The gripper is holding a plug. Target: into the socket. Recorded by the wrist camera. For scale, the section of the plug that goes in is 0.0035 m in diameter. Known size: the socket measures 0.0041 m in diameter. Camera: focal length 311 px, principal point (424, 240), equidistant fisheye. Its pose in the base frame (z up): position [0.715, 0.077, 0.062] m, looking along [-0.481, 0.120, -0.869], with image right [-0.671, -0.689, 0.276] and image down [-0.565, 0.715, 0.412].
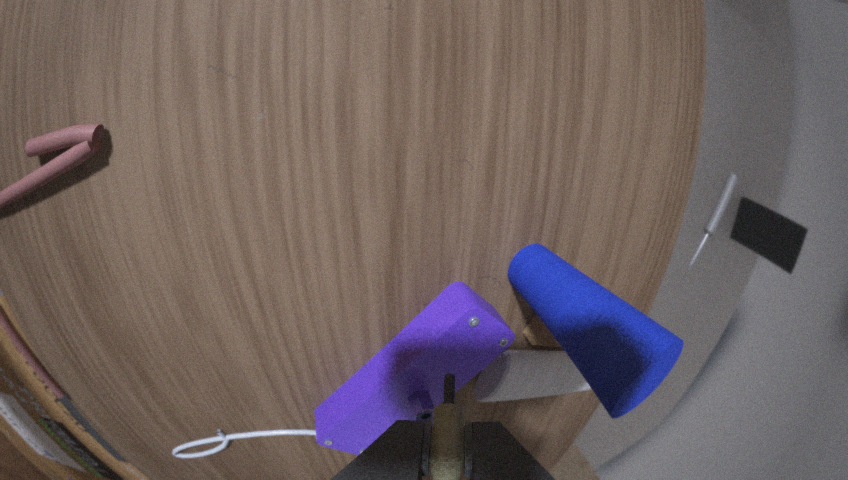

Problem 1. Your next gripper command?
Tilt the plug's back end 20.6° right, pivoting on its leading end. Move the plug 1.34 cm left and 2.51 cm away from the camera. Then guide it straight in.
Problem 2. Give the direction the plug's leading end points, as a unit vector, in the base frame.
[-0.21, -0.29, -0.94]
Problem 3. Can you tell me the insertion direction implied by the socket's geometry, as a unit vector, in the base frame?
[0.00, 0.00, -1.00]
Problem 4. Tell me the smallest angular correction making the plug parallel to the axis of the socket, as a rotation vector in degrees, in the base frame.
[17, -12, 0]
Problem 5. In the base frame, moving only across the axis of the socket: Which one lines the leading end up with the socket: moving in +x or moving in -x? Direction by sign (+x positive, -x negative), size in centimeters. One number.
-1.48
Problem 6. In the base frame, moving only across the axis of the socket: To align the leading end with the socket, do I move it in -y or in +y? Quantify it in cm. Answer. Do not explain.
+y, 2.43 cm
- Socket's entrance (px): (425, 416)
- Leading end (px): (449, 375)
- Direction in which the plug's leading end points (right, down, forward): [0.08, -0.47, 0.88]
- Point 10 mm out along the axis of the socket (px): (433, 436)
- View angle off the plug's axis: 53.2°
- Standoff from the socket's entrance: 0.33 cm
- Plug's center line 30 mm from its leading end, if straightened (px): (486, 451)
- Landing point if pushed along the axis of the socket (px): (446, 368)
